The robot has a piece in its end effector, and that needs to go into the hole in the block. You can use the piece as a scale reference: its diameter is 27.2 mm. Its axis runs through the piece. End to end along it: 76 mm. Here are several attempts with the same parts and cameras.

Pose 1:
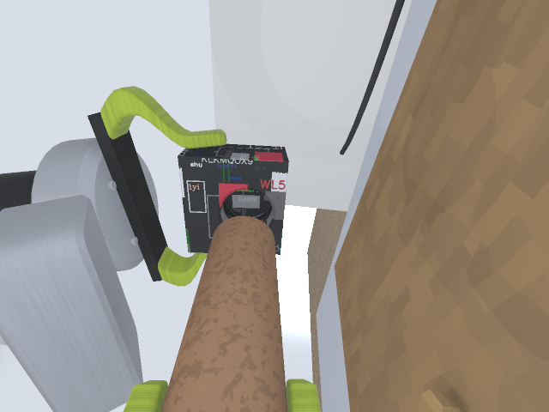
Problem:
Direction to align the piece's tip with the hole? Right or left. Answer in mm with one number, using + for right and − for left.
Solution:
0.0

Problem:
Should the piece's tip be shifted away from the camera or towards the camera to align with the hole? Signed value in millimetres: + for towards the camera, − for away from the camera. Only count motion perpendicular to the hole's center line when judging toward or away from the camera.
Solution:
0.0
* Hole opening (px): (246, 214)
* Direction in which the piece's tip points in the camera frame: [-0.04, -0.46, 0.89]
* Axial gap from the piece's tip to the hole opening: 23.5 mm

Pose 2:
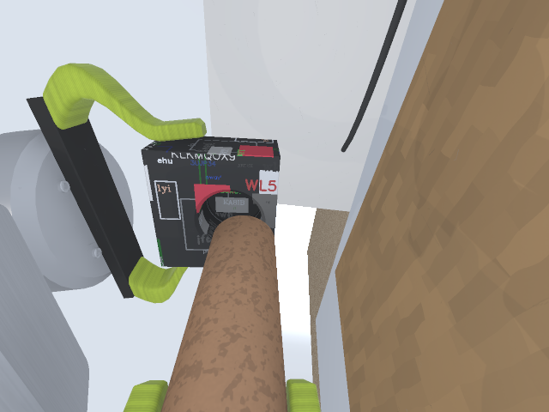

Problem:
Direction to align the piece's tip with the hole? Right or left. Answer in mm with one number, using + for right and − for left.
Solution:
-7.2

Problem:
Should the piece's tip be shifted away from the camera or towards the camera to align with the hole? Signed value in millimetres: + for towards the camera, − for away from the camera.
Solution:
7.5
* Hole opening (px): (230, 221)
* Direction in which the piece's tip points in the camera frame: [-0.04, -0.46, 0.89]
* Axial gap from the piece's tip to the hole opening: 1.2 mm

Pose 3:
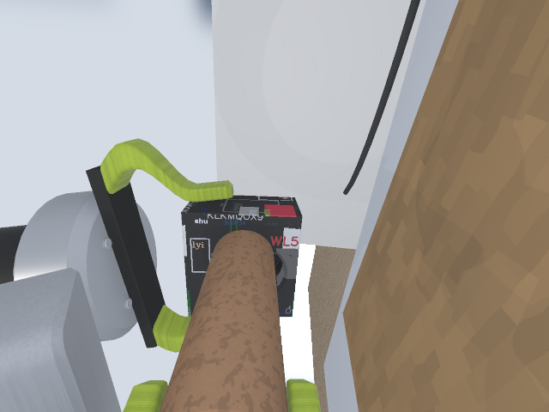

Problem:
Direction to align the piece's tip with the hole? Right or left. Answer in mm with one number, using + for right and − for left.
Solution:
5.9

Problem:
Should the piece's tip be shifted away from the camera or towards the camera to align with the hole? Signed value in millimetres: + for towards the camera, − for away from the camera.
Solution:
-9.7
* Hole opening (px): (255, 273)
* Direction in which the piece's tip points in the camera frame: [-0.05, -0.34, 0.94]
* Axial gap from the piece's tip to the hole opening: 0.2 mm

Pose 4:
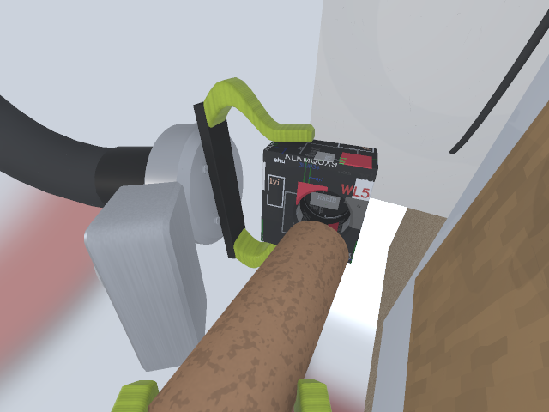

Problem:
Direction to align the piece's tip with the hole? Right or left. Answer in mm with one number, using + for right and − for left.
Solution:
-1.6

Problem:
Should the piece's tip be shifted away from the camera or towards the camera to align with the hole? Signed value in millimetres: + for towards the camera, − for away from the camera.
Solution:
-1.6
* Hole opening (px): (322, 216)
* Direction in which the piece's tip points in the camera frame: [0.44, -0.43, 0.79]
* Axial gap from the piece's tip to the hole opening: 25.3 mm

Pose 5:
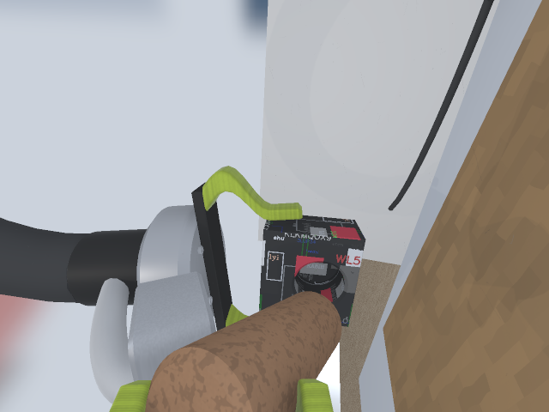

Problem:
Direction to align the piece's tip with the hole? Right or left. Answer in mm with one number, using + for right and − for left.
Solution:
5.5

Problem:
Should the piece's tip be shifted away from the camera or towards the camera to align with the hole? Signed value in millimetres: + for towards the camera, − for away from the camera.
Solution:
-1.2
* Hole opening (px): (319, 285)
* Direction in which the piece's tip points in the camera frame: [0.43, 0.14, 0.89]
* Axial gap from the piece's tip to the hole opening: 27.9 mm

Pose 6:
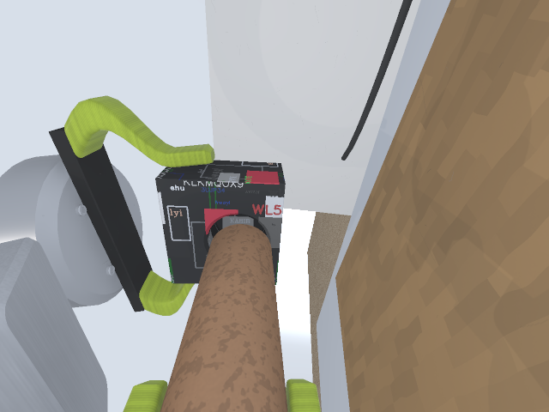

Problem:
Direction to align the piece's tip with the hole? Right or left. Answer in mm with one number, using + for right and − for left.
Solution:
-2.0

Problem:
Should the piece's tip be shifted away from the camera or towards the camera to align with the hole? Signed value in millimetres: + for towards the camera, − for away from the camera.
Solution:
1.3
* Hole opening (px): (237, 242)
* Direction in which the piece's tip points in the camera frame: [-0.07, -0.39, 0.92]
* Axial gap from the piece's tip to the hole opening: 2.7 mm

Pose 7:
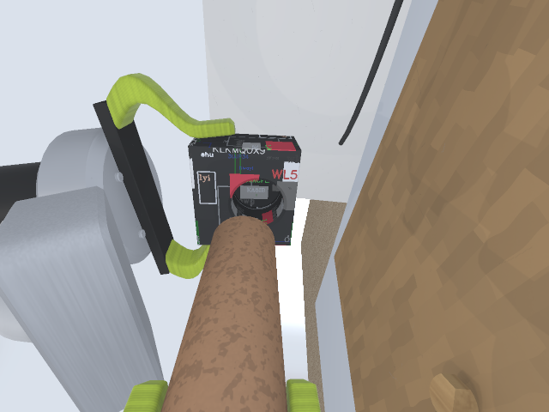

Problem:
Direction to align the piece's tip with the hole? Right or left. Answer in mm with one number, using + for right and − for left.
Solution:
6.4

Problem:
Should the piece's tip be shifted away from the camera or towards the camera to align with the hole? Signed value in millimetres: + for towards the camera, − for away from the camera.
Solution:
4.6
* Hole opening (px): (257, 205)
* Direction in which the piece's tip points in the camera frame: [-0.04, -0.46, 0.89]
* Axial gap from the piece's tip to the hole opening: 23.9 mm

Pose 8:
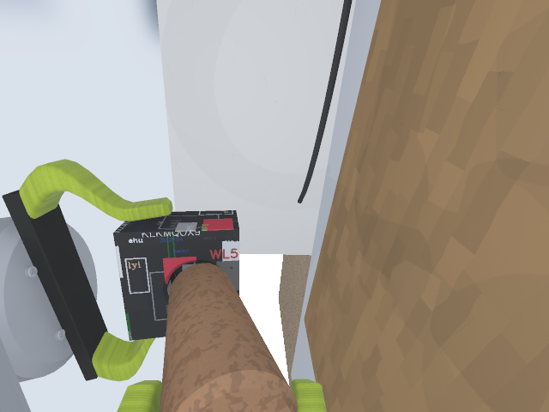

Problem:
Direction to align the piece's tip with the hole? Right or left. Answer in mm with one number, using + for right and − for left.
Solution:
-1.9

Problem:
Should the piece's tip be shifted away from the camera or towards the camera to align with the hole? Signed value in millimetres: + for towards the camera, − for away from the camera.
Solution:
-2.1
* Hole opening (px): (197, 288)
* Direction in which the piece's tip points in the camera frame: [-0.35, -0.07, 0.94]
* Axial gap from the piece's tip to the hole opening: 4.7 mm
